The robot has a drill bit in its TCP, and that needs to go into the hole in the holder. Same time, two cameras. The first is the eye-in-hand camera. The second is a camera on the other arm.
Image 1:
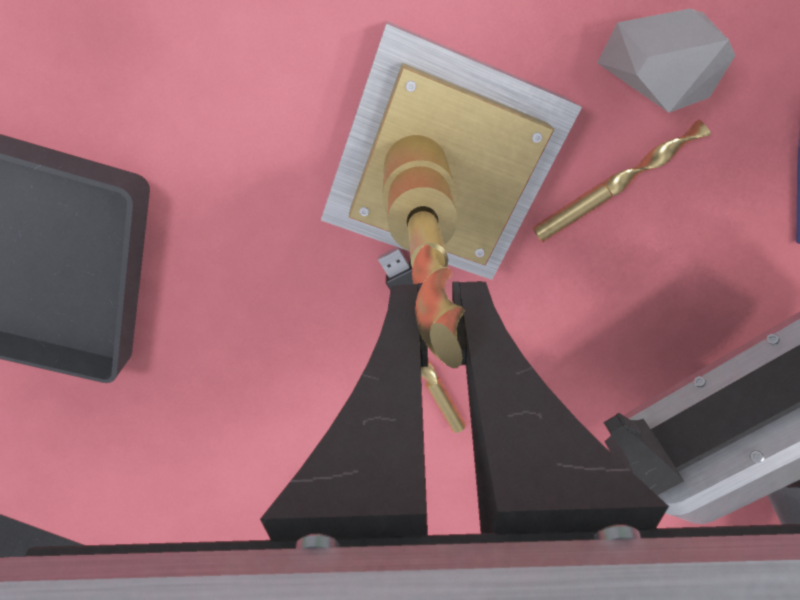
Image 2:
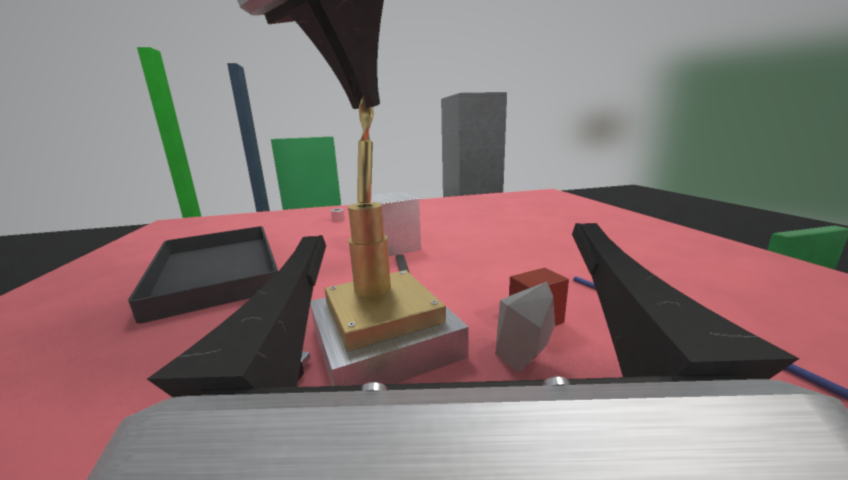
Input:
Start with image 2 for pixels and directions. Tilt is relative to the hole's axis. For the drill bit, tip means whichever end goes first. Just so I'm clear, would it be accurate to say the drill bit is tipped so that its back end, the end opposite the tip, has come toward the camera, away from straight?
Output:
No

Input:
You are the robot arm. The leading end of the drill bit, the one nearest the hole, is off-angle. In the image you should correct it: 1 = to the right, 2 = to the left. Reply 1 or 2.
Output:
1

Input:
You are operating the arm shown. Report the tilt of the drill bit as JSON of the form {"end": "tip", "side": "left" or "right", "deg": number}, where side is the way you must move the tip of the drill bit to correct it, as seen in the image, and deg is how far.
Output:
{"end": "tip", "side": "right", "deg": 7}

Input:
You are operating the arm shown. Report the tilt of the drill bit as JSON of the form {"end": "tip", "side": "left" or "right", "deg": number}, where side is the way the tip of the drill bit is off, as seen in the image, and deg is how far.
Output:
{"end": "tip", "side": "left", "deg": 7}
